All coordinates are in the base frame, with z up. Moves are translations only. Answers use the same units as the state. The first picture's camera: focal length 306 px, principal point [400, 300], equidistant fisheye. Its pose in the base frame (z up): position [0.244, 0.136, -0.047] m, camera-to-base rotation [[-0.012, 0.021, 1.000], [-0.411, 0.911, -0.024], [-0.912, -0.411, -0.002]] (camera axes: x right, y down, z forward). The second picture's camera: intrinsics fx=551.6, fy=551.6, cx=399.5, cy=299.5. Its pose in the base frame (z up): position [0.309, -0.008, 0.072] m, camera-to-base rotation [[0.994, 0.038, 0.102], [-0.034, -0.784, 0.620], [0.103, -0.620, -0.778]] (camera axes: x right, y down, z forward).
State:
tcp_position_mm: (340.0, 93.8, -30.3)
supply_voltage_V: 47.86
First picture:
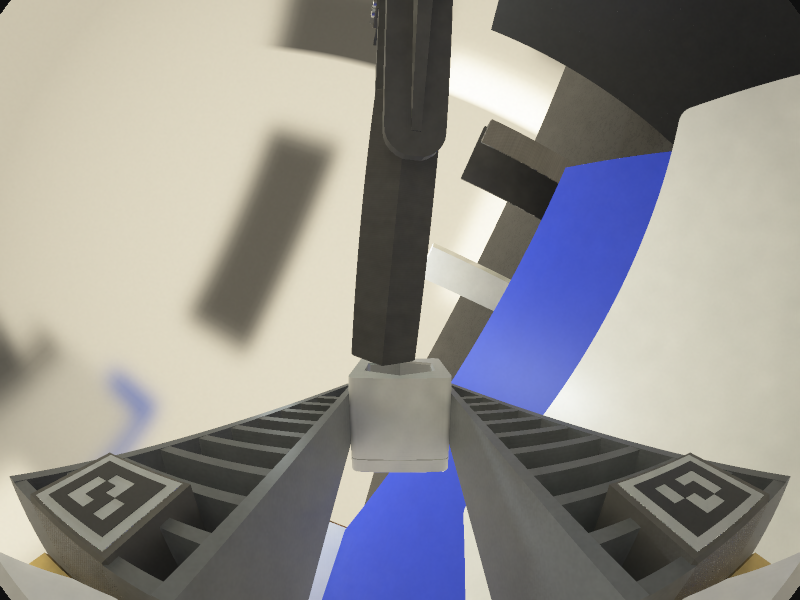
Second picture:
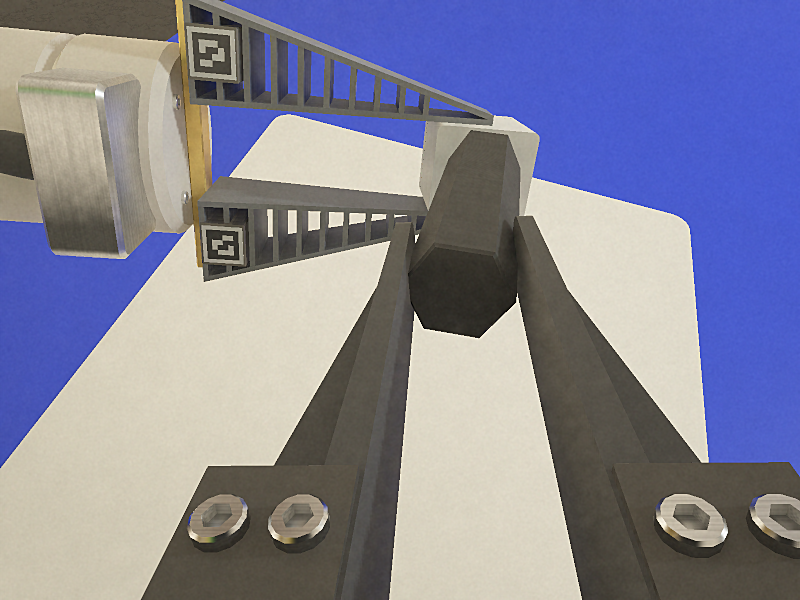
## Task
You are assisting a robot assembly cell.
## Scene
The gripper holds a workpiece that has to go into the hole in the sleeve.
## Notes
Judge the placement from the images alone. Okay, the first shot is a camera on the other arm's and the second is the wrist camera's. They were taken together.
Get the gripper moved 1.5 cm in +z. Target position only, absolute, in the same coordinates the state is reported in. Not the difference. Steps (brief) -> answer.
Now at (340.0, 93.8, -30.3)
Move by (0.0, 0.0, 15.0)
x: 340.0 + 0.0 = 340.0
y: 93.8 + 0.0 = 93.8
z: -30.3 + 15.0 = -15.3
Answer: (340.0, 93.8, -15.3)
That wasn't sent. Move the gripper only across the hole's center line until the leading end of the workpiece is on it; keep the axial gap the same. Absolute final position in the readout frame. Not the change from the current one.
(341.6, 91.3, -35.8)
